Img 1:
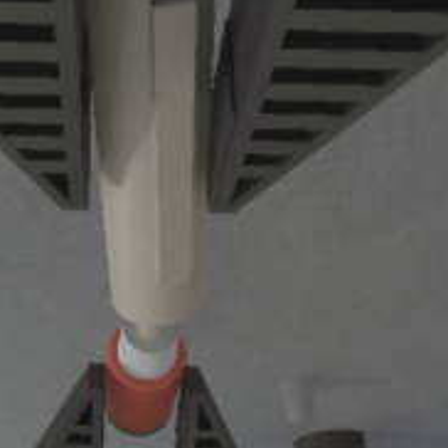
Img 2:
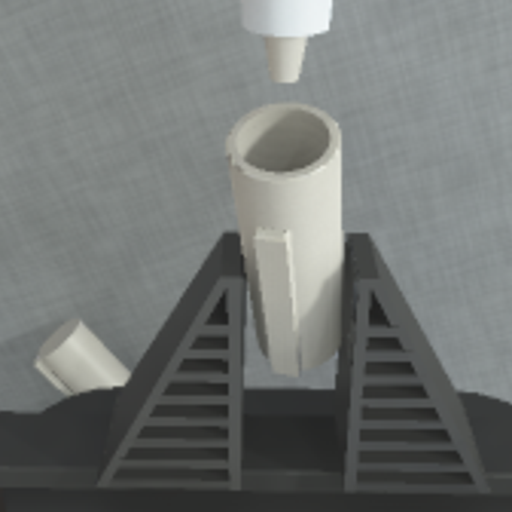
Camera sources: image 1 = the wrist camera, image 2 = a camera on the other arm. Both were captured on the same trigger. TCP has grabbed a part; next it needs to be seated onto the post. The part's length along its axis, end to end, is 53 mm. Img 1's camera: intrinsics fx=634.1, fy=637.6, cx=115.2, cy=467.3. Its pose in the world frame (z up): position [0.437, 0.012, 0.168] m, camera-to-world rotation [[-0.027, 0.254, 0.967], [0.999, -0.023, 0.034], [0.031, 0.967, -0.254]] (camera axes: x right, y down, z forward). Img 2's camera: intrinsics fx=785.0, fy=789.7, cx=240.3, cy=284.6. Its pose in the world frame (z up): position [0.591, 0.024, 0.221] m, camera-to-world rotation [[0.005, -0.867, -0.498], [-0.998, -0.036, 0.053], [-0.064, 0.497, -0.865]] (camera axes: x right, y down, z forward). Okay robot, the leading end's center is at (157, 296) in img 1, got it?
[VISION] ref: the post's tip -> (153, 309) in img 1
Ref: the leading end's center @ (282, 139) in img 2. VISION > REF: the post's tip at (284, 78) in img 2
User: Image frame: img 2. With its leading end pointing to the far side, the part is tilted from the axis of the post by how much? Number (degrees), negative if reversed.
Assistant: -21

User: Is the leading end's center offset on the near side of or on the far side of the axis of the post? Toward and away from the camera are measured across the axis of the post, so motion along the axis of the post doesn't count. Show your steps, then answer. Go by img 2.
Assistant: Img 2: leading end at (282, 139), post at (284, 78)
Img 1: leading end at (157, 296), post at (153, 309)
Let g be the gap along the axis, d the offset away from img 2's camera, and s the offset to the right in img 2
s ≈ 0.1 mm
In img 2 it looks 9.1 mm out along the axis: 0.96 g - 0.3 d = 9.1
In img 1 it looks 2.5 mm out along the axis: 0.52 g + 0.84 d - 0.15 s = 2.5
Solving: g = 8.7 mm, d = -2.4 mm
Answer: near side

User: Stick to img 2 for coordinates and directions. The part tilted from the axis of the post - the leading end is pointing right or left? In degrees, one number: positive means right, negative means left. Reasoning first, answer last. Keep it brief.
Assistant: Leading end at (282, 139)
50 mm back along its center line: (298, 323)
If it were straight, that would be at (274, 390)
The difference has a component of 22.8 px right
At about 5.07 px/mm, that's 22.8 / 5.07 = 4.5 mm
Its rear end leans asin(4.5 / 50) = 5° that way, so its leading end points left
Answer: -5
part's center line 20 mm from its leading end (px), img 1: (154, 201)
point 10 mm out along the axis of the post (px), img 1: (157, 282)
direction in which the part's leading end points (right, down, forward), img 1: [0.07, 0.60, 0.79]
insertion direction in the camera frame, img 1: [-0.03, 0.29, 0.96]
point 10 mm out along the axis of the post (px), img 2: (282, 141)
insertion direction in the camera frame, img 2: [0.00, -0.85, -0.53]
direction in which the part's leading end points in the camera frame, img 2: [-0.11, -0.61, -0.79]
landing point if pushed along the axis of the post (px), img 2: (284, 83)
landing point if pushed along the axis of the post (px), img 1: (153, 319)

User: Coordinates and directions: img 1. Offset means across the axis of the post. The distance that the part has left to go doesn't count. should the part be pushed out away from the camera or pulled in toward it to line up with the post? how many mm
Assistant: pushed out away from the camera, 2.3 mm

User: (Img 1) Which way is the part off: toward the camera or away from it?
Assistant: Toward the camera, 2.3 mm.
